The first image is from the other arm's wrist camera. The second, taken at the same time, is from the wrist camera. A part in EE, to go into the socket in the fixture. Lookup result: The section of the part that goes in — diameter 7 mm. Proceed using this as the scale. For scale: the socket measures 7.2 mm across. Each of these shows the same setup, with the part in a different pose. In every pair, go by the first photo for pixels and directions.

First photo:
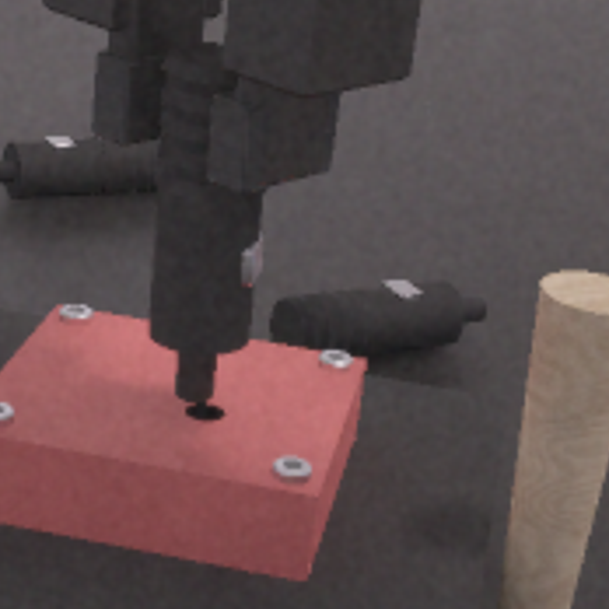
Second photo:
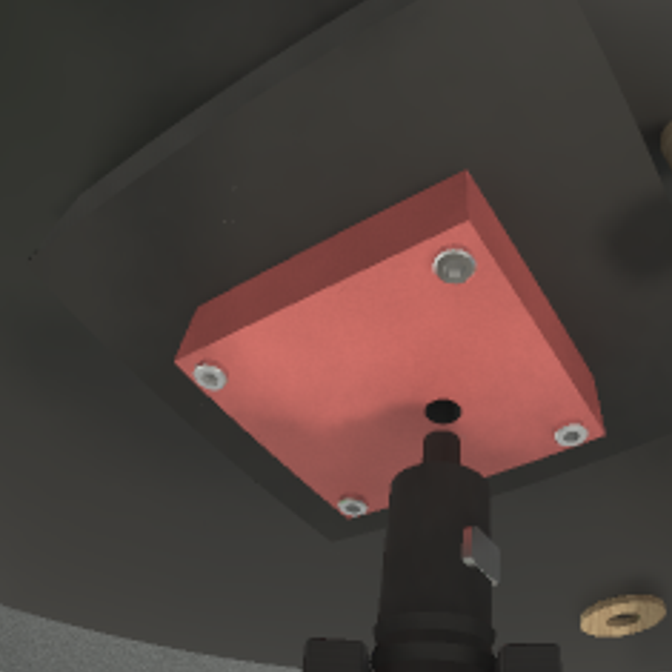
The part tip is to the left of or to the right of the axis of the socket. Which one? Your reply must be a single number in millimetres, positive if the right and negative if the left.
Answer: -2
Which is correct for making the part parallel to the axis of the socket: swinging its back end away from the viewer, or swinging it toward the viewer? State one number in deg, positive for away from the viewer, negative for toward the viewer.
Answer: -0.2
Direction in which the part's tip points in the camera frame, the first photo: [-0.11, 0.92, 0.38]

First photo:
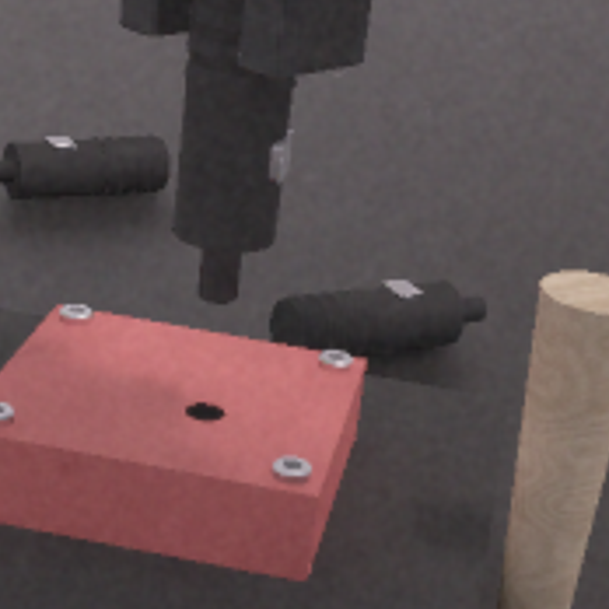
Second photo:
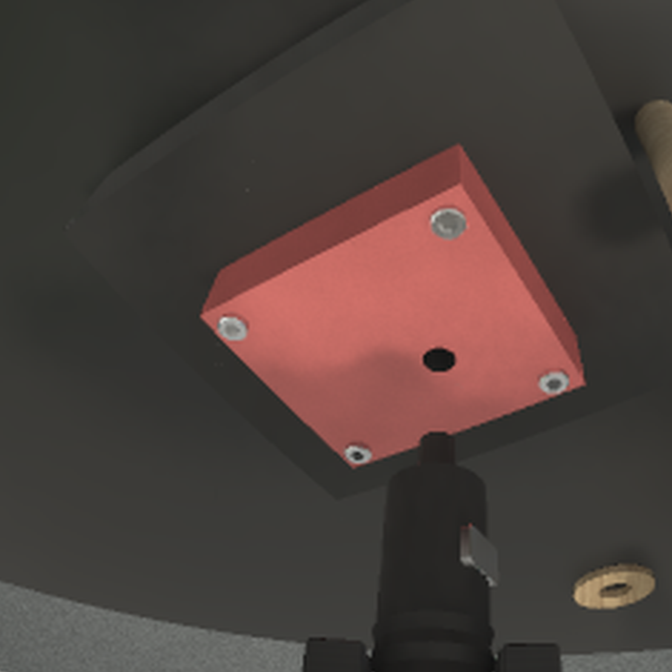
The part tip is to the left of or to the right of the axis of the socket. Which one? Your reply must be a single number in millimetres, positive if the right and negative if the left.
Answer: 0
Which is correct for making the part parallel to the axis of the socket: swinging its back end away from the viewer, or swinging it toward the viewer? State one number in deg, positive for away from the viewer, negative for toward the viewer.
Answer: 0.0
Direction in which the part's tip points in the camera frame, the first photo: [-0.12, 0.92, 0.38]

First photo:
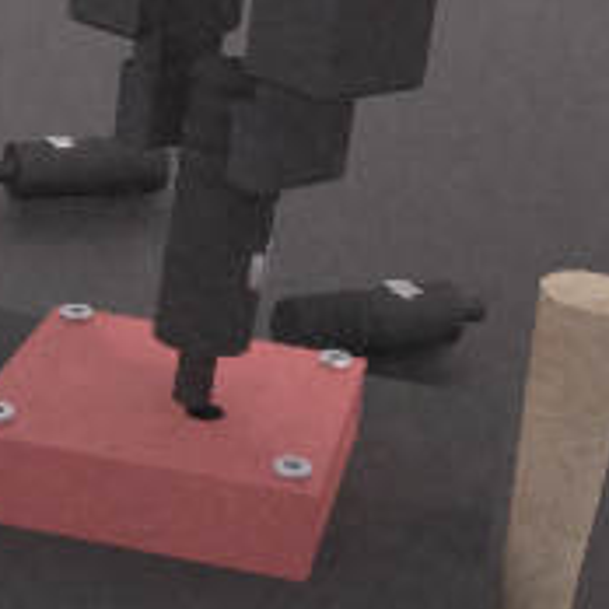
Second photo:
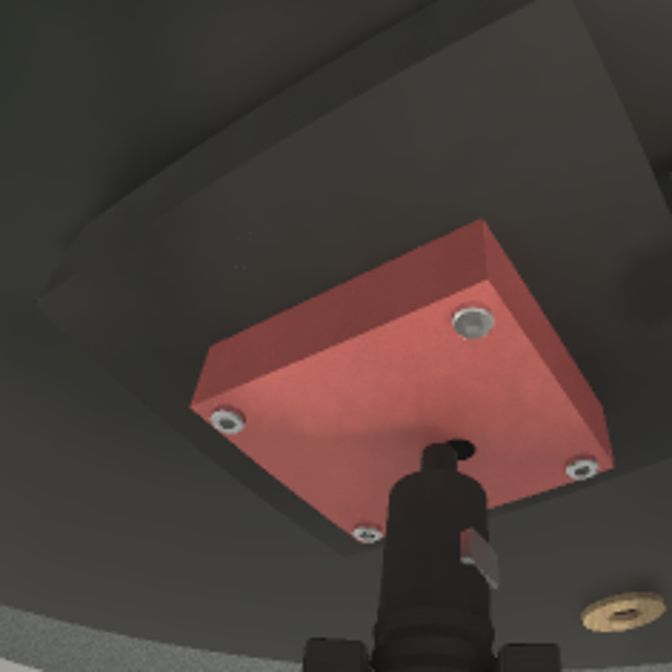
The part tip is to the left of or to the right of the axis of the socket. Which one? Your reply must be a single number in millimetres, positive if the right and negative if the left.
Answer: -3
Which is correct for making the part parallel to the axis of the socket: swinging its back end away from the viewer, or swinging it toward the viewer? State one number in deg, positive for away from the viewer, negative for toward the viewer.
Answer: -5.8
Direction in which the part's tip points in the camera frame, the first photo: [-0.18, 0.94, 0.28]

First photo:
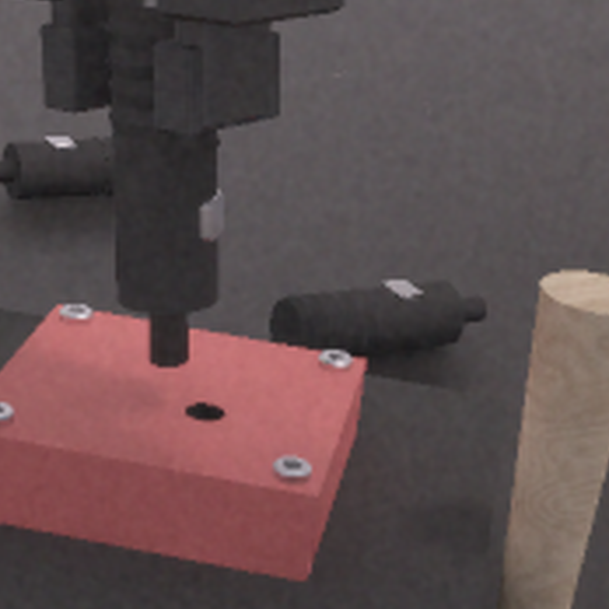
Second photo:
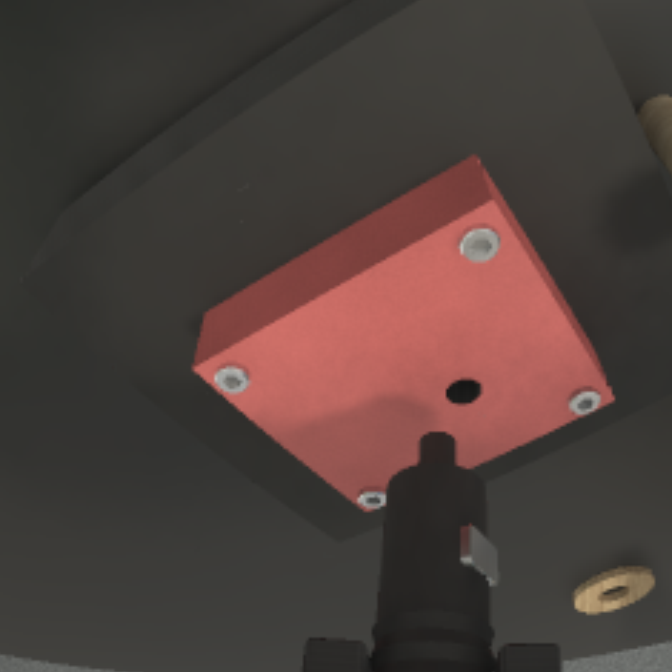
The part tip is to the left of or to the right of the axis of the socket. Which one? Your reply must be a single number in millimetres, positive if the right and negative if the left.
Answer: -7
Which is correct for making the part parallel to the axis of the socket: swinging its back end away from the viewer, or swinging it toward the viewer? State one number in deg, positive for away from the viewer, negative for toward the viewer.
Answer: -4.8
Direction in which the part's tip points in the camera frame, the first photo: [-0.02, 0.95, 0.31]

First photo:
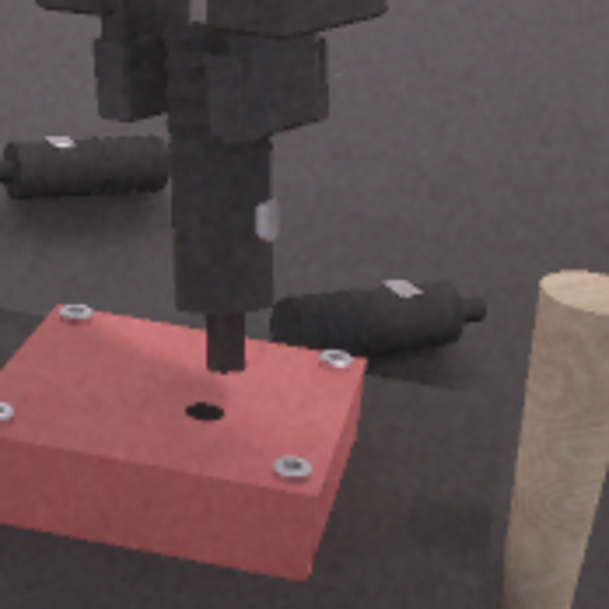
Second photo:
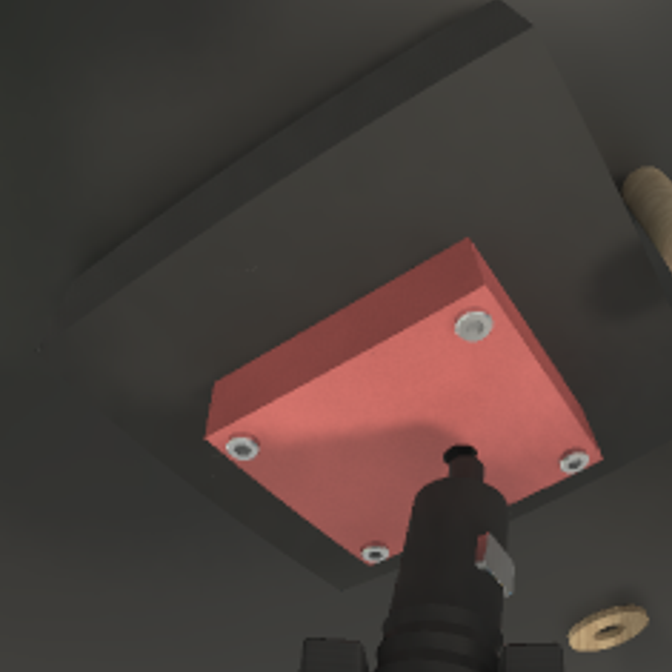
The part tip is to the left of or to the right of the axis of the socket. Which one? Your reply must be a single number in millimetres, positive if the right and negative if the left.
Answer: 3
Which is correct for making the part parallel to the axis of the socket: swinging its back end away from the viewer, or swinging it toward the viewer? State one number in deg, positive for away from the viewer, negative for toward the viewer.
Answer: -14.1
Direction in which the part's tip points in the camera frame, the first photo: [0.02, 0.99, 0.15]

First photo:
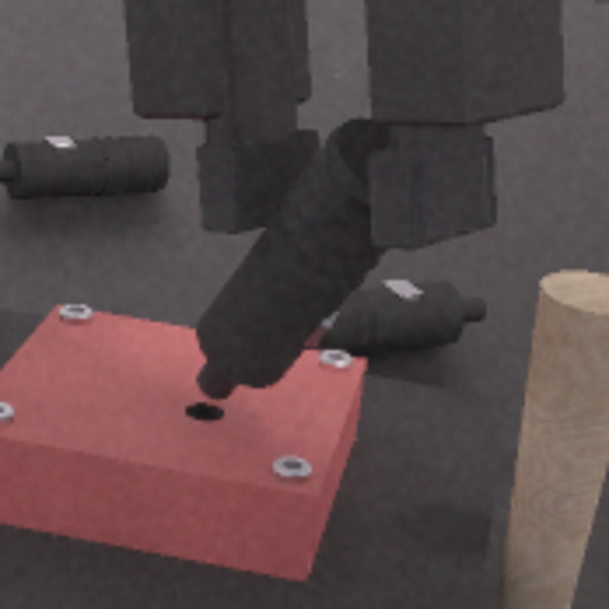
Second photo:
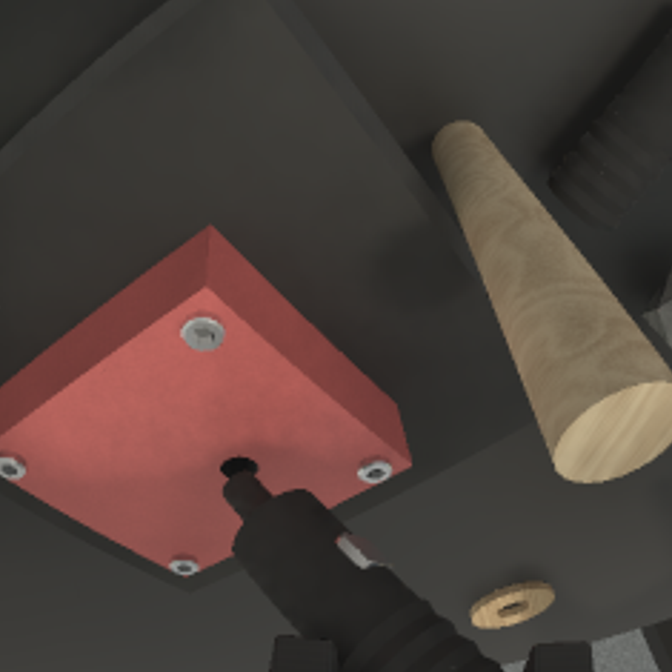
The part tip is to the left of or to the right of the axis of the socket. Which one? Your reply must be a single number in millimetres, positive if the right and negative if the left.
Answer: 1
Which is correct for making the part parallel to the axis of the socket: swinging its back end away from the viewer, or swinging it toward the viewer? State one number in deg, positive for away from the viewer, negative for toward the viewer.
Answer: 23.2
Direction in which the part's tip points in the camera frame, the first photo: [-0.48, 0.60, 0.63]
